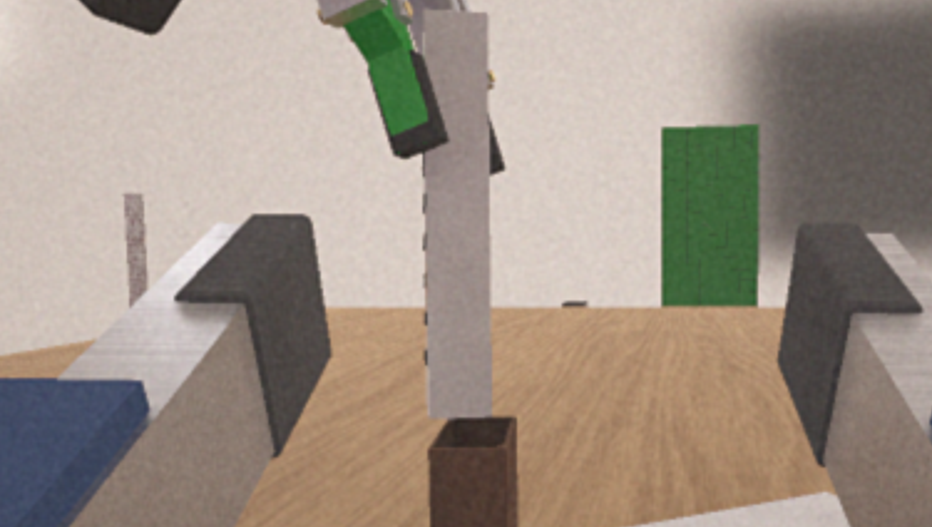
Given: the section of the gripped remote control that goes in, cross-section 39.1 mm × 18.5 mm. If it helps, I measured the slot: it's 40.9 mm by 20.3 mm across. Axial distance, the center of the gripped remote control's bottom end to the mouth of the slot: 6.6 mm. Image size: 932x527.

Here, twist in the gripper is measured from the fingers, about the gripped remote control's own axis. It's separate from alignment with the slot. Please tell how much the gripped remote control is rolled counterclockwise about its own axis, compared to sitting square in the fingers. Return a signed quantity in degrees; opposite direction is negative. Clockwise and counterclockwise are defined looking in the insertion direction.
25.3

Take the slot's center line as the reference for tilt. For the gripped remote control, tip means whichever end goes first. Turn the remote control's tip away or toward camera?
away

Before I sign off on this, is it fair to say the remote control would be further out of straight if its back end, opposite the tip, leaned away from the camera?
Yes

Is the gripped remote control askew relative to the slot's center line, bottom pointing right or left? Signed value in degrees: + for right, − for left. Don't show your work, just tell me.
-0.6

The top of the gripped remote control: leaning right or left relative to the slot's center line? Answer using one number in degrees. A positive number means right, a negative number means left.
0.6

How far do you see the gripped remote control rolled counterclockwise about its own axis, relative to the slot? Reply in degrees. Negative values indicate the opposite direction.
10.9

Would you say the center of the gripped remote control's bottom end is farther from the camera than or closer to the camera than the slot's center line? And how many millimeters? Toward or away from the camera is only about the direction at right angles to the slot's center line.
Unclear from this view: probably between 5.0 mm closer and 10.0 mm farther. I'd look again from closer, or from another side.

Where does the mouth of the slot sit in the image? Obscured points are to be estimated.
(475, 430)

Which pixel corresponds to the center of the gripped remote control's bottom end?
(457, 409)

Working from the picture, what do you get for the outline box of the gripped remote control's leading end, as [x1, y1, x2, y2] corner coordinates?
[426, 401, 492, 419]

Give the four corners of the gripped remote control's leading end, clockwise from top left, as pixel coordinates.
(426, 403), (481, 401), (492, 416), (428, 419)

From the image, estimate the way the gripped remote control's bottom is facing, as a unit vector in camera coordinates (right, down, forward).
[0.01, 1.00, 0.00]

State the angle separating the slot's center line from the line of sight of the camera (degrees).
76.9 degrees

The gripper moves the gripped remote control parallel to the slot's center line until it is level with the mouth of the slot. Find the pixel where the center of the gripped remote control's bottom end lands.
(457, 430)

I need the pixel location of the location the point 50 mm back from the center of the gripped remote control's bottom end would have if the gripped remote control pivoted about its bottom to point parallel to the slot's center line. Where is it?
(453, 251)
